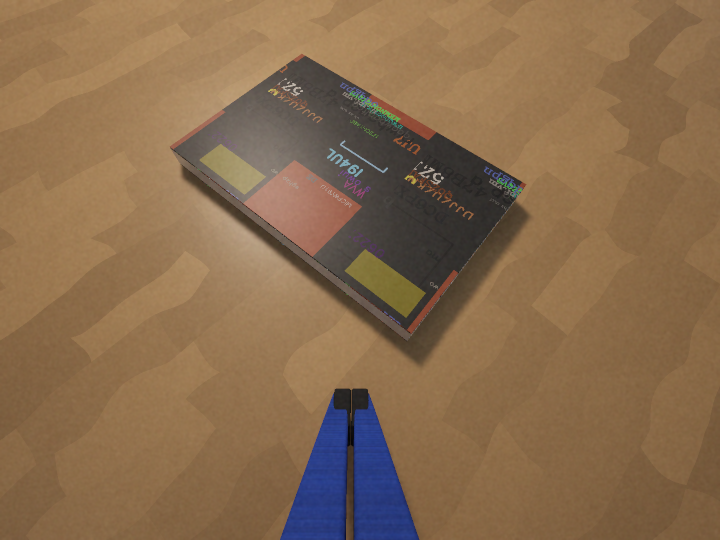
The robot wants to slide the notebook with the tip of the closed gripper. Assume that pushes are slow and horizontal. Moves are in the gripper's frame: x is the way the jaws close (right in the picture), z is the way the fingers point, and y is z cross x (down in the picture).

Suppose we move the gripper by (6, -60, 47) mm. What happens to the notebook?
It slides, and turns counterclockwise by about 15° (seen from above).

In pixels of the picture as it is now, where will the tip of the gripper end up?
(366, 219)

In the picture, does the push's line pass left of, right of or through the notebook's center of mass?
Right of it

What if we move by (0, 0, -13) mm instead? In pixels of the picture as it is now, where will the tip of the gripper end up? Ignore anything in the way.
(350, 420)

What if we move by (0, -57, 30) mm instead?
(352, 229)
